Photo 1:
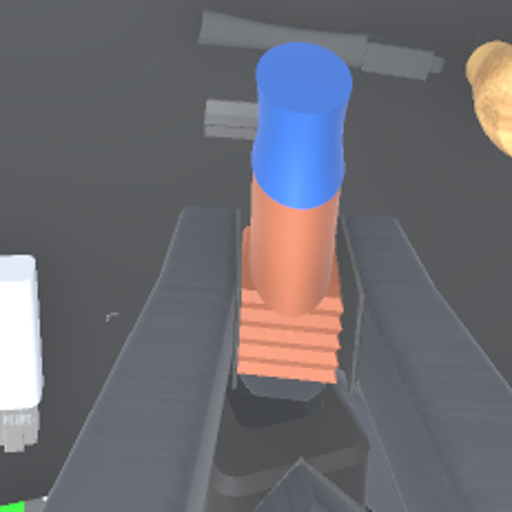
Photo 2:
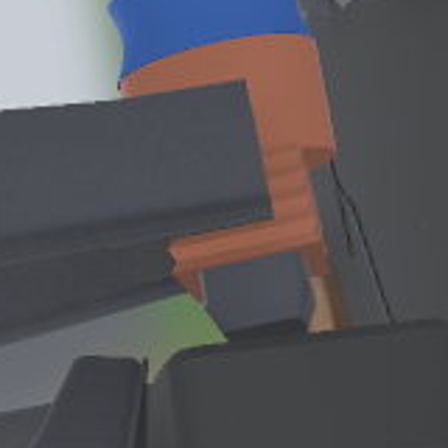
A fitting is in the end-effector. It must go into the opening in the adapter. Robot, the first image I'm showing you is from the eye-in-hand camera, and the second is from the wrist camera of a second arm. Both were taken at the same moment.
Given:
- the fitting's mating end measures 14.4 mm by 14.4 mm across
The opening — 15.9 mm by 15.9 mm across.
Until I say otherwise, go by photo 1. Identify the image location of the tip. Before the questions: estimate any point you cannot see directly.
(281, 375)
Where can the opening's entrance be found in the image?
(269, 387)
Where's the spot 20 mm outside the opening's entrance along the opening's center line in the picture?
(271, 291)
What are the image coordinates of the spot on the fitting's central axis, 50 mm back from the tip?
(300, 114)
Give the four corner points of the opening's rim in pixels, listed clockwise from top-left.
(213, 366), (292, 348), (329, 410), (242, 432)
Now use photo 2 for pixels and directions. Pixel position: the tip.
(266, 332)
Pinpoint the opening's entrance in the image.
(275, 358)
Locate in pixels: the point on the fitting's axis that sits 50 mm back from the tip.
(209, 24)
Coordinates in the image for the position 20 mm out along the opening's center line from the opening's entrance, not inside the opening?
(248, 223)
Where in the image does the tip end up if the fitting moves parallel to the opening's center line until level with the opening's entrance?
(271, 355)
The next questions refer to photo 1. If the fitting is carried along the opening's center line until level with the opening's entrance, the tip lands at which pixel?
(281, 390)
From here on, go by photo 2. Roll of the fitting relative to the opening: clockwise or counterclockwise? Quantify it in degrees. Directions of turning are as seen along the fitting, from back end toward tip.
Clockwise, 23°
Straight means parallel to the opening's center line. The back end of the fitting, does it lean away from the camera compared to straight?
No
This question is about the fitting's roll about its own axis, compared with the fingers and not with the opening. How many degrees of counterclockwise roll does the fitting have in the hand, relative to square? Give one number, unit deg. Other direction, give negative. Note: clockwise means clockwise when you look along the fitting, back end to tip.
-4
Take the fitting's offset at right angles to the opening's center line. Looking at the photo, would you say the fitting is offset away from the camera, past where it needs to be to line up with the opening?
No
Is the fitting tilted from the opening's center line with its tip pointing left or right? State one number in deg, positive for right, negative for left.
-1
